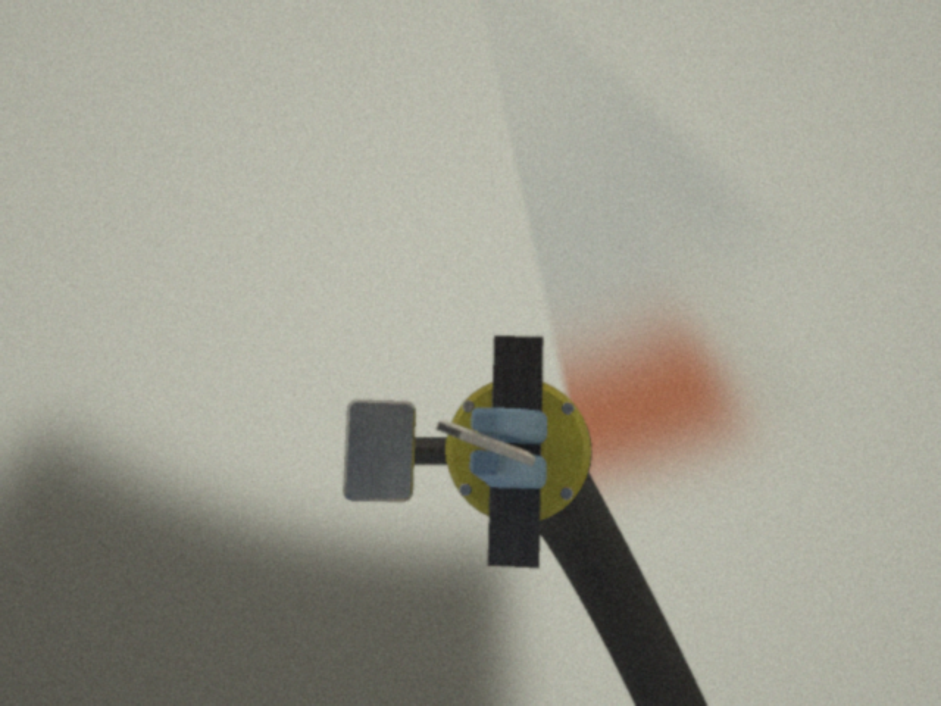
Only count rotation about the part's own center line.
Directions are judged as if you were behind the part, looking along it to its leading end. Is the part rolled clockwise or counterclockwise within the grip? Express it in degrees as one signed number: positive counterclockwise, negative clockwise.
19

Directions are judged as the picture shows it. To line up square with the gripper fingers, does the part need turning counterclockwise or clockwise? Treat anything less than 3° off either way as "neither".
Counterclockwise

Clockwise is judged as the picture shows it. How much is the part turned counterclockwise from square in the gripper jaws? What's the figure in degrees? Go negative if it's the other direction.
-19

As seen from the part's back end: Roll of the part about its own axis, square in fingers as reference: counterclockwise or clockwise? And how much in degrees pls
Counterclockwise, 19°
